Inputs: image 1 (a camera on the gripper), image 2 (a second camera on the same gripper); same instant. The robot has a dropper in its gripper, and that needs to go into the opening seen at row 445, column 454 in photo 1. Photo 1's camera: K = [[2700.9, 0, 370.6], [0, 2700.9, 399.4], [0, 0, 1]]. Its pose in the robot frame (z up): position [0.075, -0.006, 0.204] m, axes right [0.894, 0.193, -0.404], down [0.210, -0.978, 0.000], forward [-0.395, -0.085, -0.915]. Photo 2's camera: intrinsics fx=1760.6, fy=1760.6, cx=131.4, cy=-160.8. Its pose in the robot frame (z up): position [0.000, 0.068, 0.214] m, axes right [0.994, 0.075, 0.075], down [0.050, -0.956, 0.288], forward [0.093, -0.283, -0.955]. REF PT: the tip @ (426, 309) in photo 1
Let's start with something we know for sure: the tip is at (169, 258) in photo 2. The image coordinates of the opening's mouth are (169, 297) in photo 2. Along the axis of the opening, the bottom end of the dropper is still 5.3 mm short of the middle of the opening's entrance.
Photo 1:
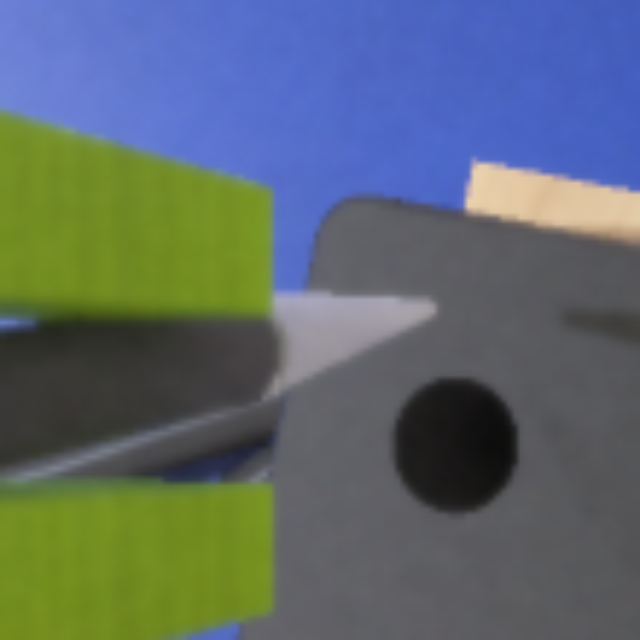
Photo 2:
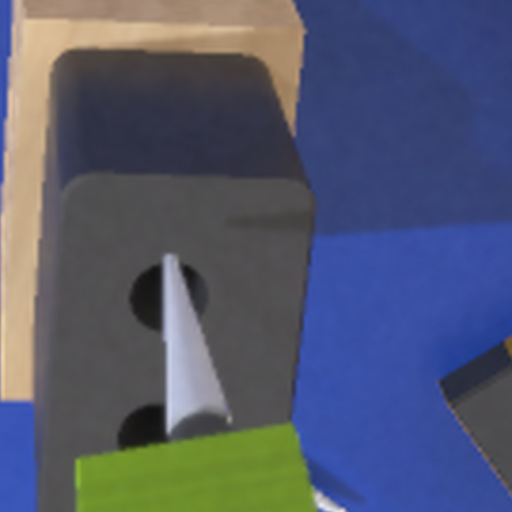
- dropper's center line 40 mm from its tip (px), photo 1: (37, 389)
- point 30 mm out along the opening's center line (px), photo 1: (203, 455)
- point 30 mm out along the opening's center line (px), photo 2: (205, 502)
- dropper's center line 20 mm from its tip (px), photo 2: (196, 409)
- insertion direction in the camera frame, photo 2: [-0.07, -0.29, 0.95]
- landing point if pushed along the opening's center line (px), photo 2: (164, 228)
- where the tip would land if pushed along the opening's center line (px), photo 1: (464, 312)

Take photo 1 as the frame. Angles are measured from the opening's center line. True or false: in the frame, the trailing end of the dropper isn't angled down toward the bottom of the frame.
False

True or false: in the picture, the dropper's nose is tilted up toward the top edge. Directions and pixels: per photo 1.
True

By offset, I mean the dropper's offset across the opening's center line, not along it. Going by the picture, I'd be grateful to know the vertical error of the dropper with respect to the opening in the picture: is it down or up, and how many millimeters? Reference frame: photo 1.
Up, 7.3 mm

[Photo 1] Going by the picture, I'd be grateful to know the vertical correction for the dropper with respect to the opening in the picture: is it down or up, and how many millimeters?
Down, 7.3 mm

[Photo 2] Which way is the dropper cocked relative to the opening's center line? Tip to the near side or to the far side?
near side

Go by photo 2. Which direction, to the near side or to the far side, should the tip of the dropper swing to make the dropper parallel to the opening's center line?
far side
